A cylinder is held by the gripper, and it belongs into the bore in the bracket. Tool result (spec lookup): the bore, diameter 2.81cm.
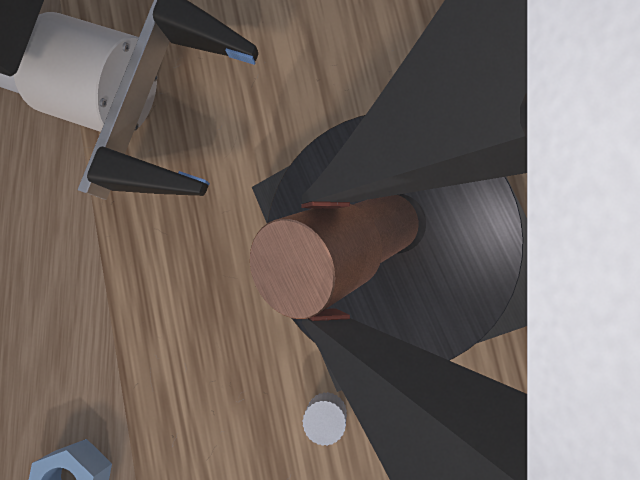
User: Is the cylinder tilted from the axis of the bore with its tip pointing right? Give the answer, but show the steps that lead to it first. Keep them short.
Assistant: Tip at (390, 222)
50 mm back along its center line: (336, 247)
If it were straight, that would be at (359, 222)
The difference has a component of 24.4 px left
At about 2.64 px/mm, that's 24.4 / 2.64 = 9.2 mm
Its rear end leans asin(9.2 / 50) = 11° that way, so its tip points right
Final answer: yes
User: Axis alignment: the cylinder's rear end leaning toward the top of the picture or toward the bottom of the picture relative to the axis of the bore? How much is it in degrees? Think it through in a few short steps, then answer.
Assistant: Tip at (390, 222)
50 mm back along its center line: (336, 247)
If it were straight, that would be at (359, 222)
The difference has a component of 26.1 px toward the bottom of the picture
At about 2.77 px/mm, that's 26.1 / 2.77 = 9.4 mm
Its rear end leans asin(9.4 / 50) = 11° that way, so its tip points toward the top of the picture
Final answer: down, 11°
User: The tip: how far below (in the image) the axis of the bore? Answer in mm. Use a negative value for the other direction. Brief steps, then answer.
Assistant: Tip at (390, 222), bore at (395, 223)
Gap along the axis ≈ 7.0 mm
Pushed straight in, it lands at (393, 222)
Its miss has a component of 1.1 px toward the top of the picture
Scale that way ≈ 2.14 px/mm
Offset = 1.1 / 2.14 = 0.5 mm
Final answer: -0.5
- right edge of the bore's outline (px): (426, 223)
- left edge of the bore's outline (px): (366, 223)
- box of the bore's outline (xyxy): [366, 193, 426, 253]
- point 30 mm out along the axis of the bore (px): (380, 223)
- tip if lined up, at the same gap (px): (392, 223)
